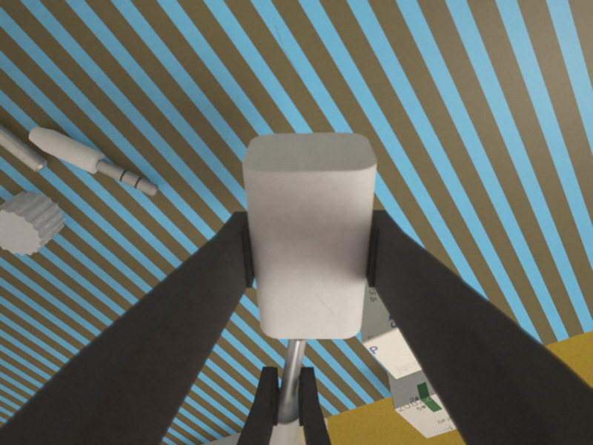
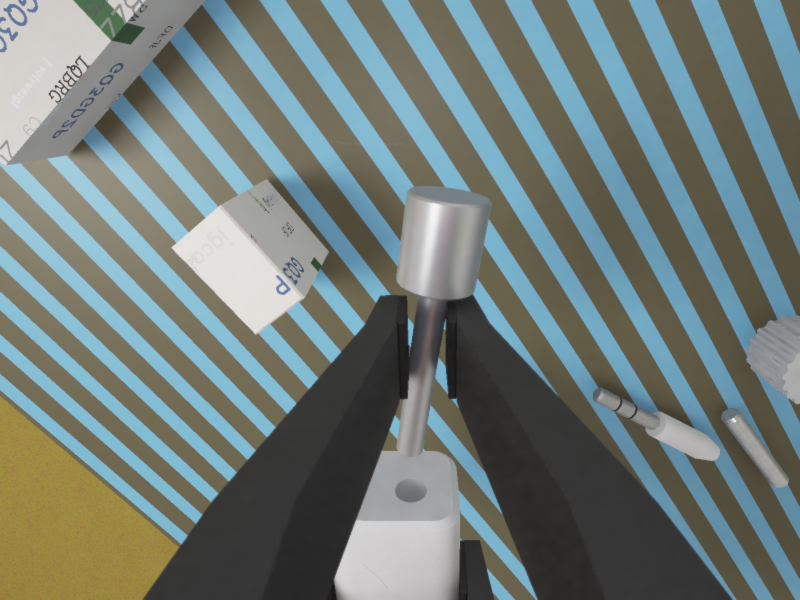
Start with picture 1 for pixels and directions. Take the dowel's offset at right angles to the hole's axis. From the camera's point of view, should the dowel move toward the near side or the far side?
Toward the near side.

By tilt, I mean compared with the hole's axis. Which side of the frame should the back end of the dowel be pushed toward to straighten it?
Right

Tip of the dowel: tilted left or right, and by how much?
Right by 8.8°
